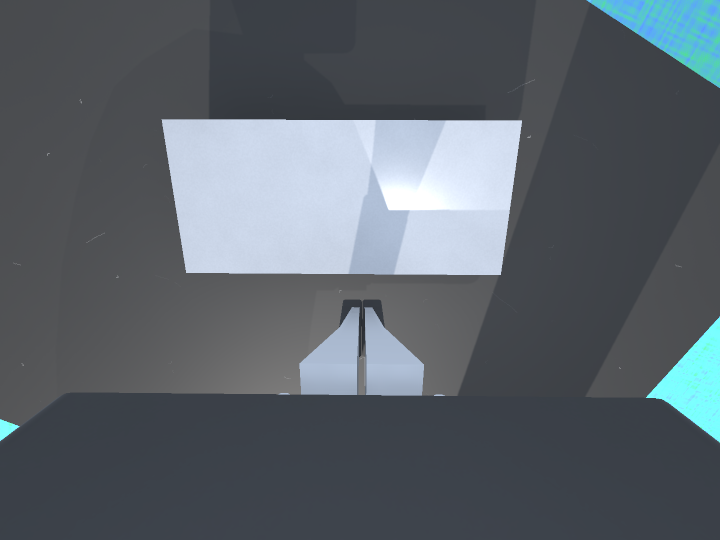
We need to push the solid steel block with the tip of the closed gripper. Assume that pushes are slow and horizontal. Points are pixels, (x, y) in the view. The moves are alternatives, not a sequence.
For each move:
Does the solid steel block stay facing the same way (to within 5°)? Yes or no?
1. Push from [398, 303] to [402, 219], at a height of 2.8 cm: No
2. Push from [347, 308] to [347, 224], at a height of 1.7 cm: Yes
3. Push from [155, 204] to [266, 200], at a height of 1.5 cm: Yes
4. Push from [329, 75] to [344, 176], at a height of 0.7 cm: Yes
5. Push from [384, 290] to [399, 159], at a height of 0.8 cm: No
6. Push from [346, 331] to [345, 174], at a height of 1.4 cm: Yes
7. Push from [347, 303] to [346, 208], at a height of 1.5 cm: Yes
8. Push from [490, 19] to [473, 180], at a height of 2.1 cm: No
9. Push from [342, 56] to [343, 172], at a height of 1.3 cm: Yes
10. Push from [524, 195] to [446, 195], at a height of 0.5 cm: Yes
